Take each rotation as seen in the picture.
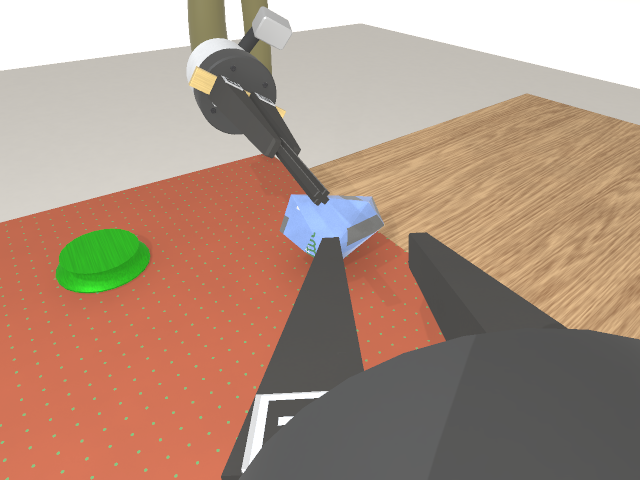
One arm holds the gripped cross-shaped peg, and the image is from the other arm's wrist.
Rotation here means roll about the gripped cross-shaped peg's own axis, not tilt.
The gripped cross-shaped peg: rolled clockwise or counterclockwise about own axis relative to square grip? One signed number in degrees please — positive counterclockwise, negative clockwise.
-14

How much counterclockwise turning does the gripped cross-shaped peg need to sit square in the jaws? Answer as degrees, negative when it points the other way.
14
